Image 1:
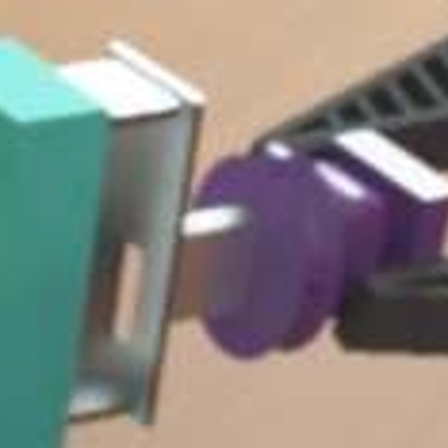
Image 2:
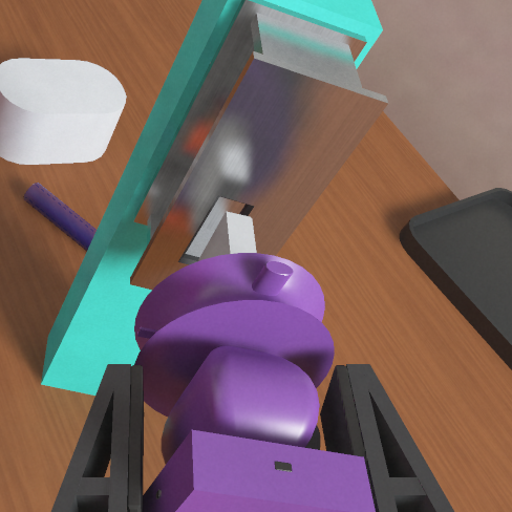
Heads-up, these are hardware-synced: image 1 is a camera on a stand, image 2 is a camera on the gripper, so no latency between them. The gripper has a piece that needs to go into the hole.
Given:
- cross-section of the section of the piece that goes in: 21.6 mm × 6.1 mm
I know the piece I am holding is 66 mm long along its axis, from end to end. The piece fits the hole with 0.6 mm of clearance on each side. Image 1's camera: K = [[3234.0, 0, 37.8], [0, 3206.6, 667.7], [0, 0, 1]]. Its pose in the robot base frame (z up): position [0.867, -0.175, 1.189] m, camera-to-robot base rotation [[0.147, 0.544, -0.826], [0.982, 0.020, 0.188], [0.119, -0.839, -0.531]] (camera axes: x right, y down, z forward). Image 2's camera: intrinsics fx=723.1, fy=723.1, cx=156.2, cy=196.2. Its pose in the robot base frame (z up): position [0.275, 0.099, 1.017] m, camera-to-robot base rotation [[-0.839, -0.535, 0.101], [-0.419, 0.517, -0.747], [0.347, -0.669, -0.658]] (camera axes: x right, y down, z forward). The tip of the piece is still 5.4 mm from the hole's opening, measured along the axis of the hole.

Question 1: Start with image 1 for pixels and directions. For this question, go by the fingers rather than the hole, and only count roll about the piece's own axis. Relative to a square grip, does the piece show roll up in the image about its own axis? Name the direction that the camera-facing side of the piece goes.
yes
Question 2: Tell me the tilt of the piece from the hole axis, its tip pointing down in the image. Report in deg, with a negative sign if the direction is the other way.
0
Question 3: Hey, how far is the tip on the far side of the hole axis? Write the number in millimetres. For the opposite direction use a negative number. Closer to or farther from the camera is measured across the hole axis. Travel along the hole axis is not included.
-2
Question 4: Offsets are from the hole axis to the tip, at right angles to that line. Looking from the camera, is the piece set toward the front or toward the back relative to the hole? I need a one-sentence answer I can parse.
It is set toward the front.
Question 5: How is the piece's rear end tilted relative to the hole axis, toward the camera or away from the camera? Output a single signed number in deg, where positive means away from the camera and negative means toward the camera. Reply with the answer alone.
+1
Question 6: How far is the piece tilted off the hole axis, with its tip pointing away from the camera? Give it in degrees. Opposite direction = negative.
-1
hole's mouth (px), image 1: [134, 292]
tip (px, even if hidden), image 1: [157, 274]
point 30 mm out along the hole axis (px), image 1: [249, 271]
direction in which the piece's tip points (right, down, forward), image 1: [-0.81, 0.22, -0.54]
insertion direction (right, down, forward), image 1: [-0.82, 0.22, -0.53]
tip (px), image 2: [220, 243]
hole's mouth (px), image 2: [214, 235]
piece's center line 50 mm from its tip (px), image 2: [238, 449]
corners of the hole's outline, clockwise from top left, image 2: [219, 199], [248, 207], [209, 267], [183, 260]
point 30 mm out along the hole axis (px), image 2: [220, 340]
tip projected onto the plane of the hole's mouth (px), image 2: [219, 226]
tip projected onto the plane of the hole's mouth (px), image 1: [136, 278]
